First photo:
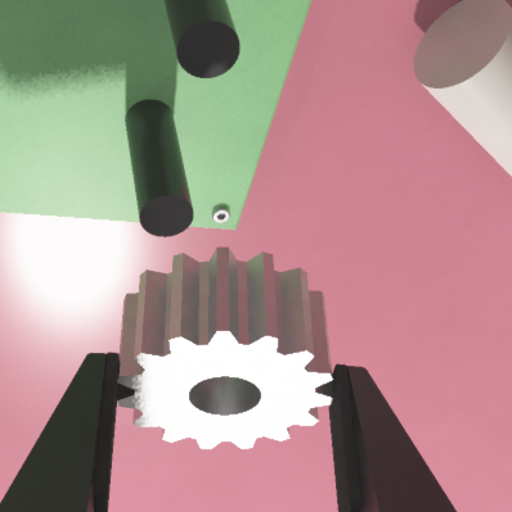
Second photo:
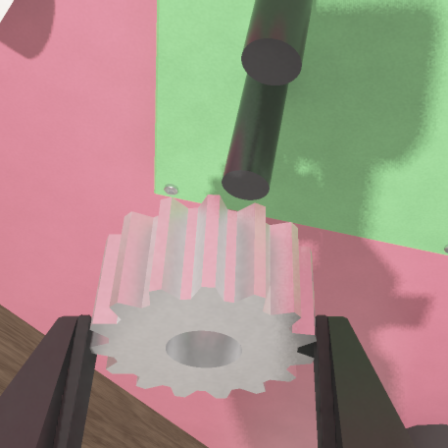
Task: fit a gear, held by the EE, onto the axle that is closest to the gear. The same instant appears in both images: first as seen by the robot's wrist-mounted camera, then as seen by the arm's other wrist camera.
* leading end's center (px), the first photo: (224, 315)
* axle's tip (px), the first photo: (166, 216)
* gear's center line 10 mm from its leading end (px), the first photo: (224, 367)
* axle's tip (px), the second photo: (271, 62)
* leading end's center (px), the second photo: (209, 263)
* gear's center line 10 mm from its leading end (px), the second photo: (205, 319)
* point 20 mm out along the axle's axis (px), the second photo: (252, 152)
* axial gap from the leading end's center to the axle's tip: 35.0 mm
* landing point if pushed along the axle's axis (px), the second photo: (246, 100)
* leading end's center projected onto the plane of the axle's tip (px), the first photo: (193, 176)
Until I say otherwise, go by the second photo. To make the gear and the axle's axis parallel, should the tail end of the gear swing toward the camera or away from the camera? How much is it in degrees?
7° away
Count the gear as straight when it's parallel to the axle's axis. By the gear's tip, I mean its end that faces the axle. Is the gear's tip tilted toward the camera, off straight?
No.
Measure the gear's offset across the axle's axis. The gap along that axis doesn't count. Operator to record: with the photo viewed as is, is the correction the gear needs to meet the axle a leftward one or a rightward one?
Rightward
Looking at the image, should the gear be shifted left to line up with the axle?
No
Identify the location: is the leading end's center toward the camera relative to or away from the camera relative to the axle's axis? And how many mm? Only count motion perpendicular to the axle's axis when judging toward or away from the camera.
10.3 mm away
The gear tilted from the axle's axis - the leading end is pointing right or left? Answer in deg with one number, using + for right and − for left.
-8
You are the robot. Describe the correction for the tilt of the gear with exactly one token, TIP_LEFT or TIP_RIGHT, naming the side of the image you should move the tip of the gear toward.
TIP_RIGHT
